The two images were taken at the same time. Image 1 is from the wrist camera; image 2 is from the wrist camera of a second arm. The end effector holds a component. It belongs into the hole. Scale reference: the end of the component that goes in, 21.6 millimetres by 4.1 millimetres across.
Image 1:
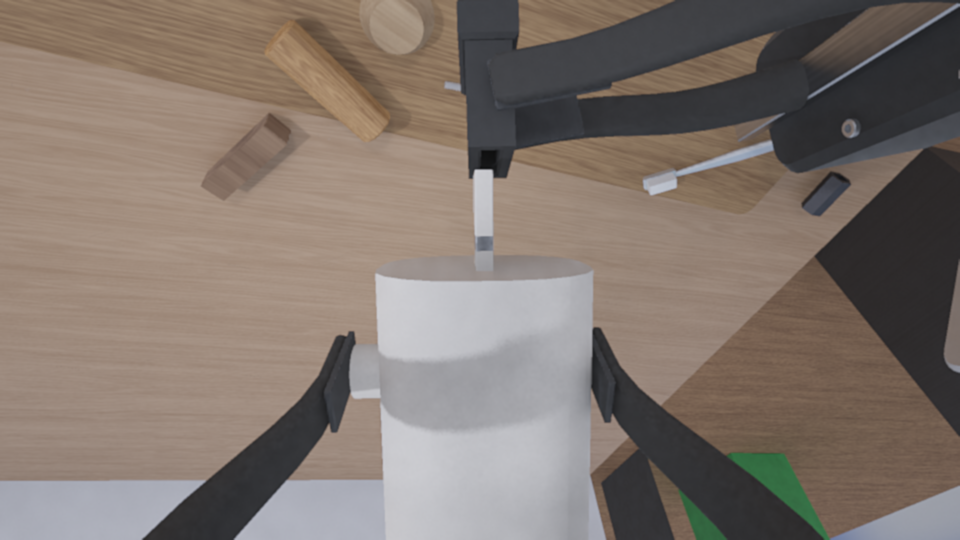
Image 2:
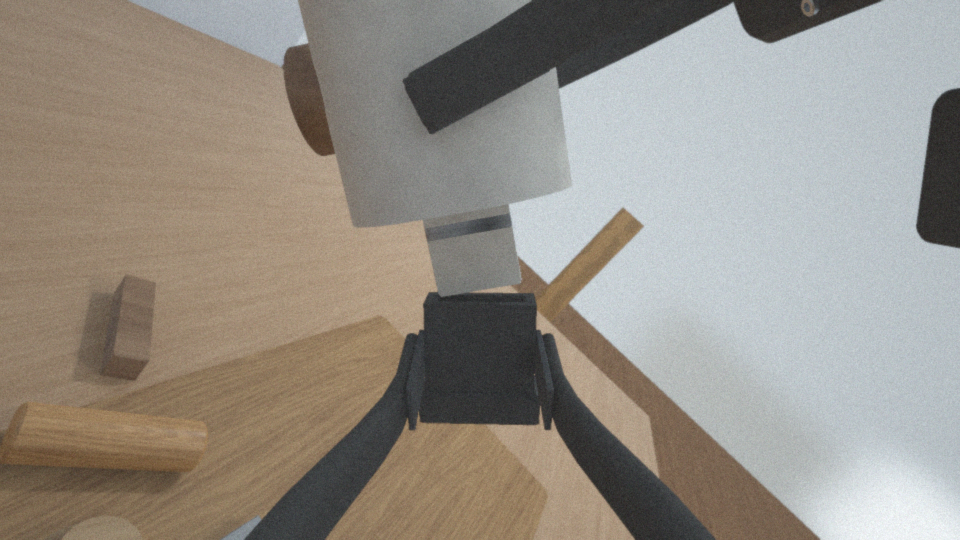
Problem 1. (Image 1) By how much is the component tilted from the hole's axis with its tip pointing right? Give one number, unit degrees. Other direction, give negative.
1

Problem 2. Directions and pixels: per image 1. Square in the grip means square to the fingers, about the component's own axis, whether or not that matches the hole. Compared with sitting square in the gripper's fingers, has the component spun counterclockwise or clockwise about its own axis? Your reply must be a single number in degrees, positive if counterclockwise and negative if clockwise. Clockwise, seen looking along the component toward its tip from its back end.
0

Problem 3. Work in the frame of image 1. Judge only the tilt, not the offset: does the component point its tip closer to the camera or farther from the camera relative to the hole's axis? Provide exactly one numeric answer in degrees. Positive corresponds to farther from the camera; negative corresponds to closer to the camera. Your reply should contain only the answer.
-11

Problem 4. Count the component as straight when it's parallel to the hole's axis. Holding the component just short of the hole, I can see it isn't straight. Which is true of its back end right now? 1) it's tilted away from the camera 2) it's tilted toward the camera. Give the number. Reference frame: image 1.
1
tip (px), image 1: (482, 173)
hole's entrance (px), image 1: (489, 164)
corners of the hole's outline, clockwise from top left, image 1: (481, 151), (501, 150), (496, 175), (479, 176)
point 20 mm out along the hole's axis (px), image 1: (492, 246)
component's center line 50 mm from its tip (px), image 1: (484, 371)
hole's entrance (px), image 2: (480, 298)
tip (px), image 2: (480, 288)
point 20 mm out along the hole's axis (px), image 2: (480, 220)
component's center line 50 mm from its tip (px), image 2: (442, 87)
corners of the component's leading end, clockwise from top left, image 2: (442, 292), (519, 279), (520, 283), (440, 297)
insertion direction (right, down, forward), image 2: [0.00, 0.97, 0.24]
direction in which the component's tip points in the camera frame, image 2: [0.18, 0.96, 0.22]
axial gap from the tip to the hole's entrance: 2 mm
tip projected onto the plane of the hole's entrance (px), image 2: (480, 296)
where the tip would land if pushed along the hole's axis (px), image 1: (481, 164)
